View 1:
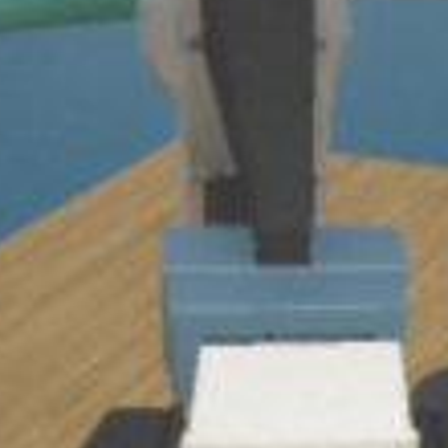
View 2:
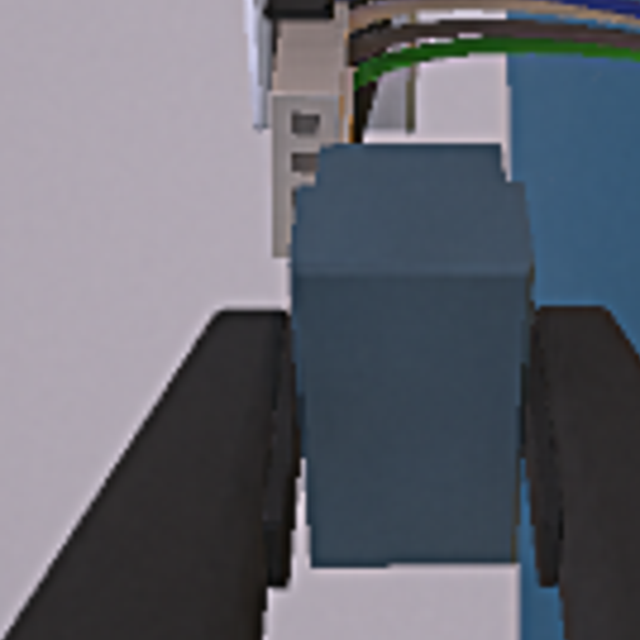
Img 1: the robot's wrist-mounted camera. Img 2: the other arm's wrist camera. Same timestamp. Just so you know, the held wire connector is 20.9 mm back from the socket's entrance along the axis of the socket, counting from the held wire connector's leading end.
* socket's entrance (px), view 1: (288, 357)
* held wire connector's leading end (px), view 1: (301, 367)
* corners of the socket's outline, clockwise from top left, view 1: (202, 336), (375, 332), (370, 377), (203, 381)
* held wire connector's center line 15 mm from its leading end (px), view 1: (300, 438)
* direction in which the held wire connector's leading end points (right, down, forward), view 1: [-0.01, -0.57, 0.82]
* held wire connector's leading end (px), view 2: (304, 181)
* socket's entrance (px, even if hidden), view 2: (411, 283)
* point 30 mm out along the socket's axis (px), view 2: (410, 145)
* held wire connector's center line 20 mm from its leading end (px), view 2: (312, 92)
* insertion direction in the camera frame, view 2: [0.02, 0.55, -0.84]
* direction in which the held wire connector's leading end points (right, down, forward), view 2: [0.02, 0.62, -0.78]
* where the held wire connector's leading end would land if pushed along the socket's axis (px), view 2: (292, 282)
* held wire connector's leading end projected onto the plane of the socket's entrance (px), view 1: (289, 286)
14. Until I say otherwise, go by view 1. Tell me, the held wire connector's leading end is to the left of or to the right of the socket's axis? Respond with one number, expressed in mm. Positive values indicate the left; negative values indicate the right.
-1.7
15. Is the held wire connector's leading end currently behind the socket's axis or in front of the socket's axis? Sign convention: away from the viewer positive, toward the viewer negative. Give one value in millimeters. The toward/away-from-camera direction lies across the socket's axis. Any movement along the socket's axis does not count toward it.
-13.5
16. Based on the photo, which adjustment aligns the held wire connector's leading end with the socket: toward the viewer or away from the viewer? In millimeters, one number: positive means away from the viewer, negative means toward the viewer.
+13.5
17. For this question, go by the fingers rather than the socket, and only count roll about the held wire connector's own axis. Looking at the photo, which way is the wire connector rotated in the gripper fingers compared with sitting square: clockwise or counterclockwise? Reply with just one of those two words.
counterclockwise
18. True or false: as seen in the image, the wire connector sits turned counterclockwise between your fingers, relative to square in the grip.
True
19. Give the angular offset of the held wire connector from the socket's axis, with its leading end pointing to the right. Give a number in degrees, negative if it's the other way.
+5.3
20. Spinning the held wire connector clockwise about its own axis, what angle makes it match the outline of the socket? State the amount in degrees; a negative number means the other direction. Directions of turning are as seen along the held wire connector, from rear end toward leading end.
+4.1
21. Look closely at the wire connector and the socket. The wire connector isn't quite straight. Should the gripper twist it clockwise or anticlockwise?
clockwise
